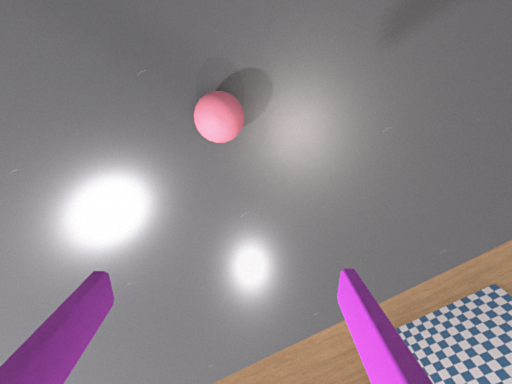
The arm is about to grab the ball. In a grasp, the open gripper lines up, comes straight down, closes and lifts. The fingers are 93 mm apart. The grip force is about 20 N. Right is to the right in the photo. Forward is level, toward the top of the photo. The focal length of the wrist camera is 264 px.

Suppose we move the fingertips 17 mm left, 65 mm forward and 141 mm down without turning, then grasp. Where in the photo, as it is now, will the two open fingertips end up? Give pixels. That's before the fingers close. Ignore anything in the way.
[160, 104] and [273, 104]

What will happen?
It's held firmly, and lifts cleanly.

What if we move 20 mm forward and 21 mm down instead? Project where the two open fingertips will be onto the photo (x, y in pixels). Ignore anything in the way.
[125, 219] and [329, 218]

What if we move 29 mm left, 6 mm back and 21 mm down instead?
[74, 269] and [265, 267]

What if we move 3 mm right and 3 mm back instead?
[120, 293] and [345, 290]

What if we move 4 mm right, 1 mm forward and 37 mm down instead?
[152, 237] and [324, 236]
